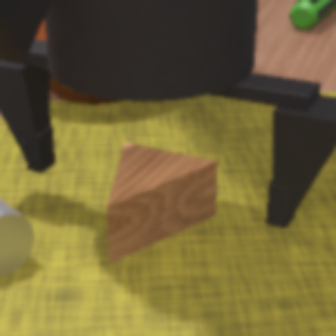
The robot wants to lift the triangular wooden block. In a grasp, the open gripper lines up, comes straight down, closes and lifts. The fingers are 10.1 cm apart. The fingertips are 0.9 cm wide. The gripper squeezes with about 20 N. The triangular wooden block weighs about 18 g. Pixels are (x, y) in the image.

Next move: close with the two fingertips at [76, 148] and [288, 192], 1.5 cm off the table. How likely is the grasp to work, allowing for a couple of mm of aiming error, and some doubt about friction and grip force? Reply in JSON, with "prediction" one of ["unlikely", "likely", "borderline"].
{"prediction": "borderline"}
